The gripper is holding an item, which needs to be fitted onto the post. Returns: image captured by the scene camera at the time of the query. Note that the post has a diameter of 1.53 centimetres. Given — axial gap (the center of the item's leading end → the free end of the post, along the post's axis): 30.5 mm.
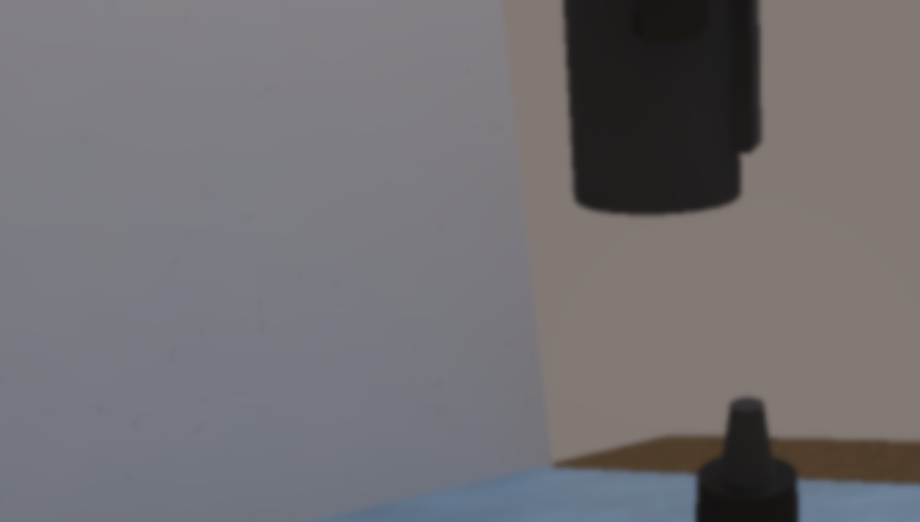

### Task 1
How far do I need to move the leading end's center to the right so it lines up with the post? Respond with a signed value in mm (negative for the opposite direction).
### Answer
11.0
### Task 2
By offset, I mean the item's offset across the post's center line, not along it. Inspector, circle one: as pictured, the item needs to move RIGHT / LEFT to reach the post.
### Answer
Right
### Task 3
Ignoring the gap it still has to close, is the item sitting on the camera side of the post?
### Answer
Yes
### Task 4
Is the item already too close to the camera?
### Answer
Yes
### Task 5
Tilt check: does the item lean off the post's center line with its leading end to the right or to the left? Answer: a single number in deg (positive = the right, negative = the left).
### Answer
0.9
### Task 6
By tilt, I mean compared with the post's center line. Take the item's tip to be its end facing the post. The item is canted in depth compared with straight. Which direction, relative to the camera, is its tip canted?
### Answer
Toward the camera
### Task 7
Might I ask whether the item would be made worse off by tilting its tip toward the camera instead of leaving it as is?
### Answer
Yes
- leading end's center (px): [657, 197]
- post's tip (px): [747, 404]
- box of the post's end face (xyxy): [730, 397, 764, 411]
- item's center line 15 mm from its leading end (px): [653, 73]
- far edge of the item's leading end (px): [659, 181]
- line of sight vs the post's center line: 66.0 deg
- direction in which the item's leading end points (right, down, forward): [0.02, 0.95, 0.32]
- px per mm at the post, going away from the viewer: 3.1
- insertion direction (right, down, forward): [0.00, 0.92, 0.40]
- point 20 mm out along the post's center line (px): [747, 261]
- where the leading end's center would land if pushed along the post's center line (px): [663, 425]
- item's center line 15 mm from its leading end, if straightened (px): [654, 75]
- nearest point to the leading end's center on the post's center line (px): [746, 182]
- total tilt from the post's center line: 5.1 deg
